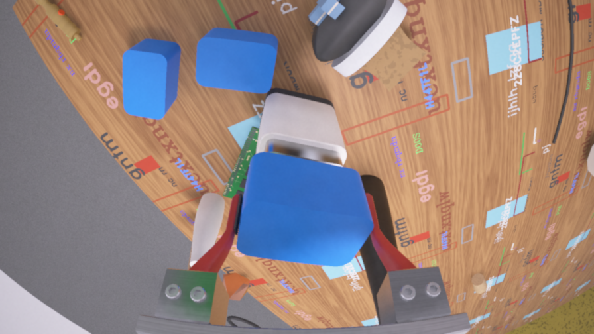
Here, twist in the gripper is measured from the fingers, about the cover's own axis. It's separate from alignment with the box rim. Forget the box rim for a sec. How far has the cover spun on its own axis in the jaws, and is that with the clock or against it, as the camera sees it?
16 degrees with the clock
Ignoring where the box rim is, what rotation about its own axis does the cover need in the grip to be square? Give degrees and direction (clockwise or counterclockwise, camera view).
16° counterclockwise
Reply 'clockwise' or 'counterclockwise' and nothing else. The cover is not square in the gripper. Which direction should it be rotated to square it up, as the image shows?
counterclockwise
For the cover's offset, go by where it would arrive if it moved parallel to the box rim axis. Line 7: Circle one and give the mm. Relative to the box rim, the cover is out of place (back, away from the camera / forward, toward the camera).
Forward, toward the camera, 17.0 mm
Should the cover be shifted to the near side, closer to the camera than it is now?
No
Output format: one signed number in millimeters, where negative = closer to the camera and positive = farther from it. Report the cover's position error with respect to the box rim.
-17.0
